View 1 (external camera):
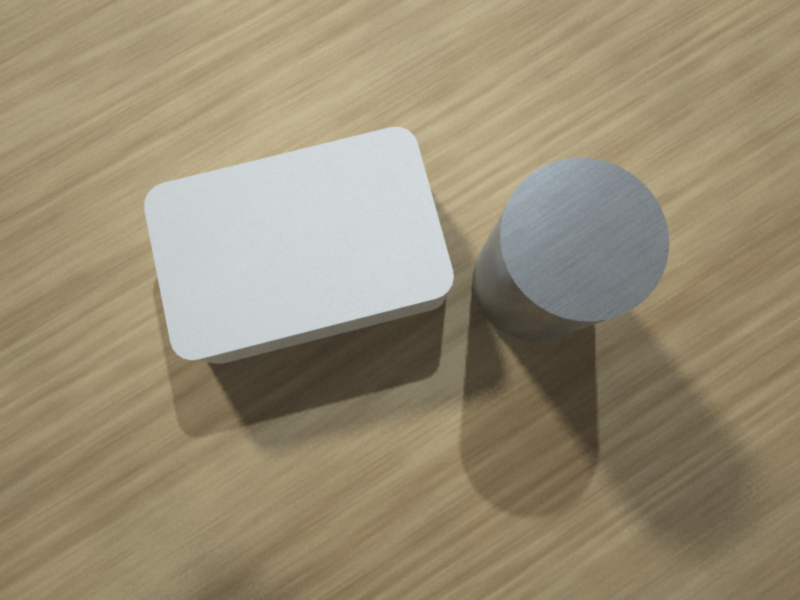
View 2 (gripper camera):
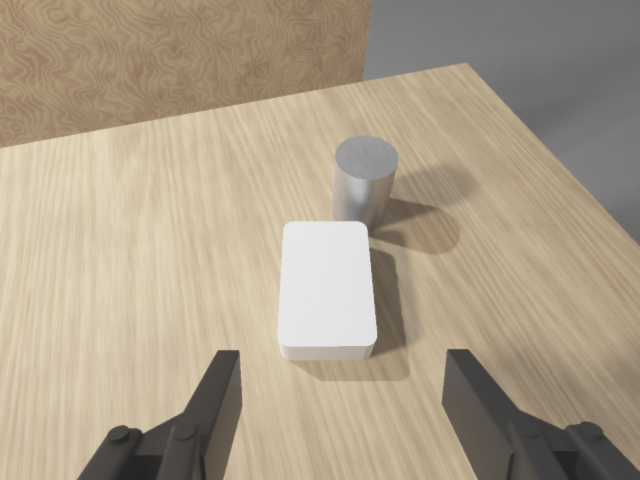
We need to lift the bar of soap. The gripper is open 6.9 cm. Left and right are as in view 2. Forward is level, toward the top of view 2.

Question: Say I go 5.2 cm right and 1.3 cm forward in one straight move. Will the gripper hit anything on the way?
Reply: No.
